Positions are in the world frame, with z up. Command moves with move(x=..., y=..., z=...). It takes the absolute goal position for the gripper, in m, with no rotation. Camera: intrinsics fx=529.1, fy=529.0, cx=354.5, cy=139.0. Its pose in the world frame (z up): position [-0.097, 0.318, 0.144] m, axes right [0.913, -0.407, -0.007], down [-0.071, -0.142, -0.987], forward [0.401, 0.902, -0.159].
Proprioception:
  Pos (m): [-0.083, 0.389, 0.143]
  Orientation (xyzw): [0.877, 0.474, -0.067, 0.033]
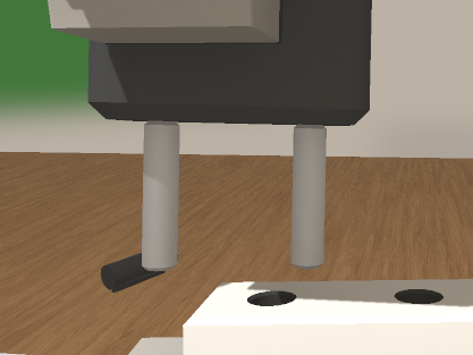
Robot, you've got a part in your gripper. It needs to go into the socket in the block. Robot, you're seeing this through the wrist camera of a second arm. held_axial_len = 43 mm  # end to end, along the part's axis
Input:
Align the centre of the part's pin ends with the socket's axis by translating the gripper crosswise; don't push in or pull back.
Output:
move(x=-0.070, y=0.382, z=0.143)
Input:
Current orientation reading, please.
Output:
[0.877, 0.474, -0.067, 0.033]
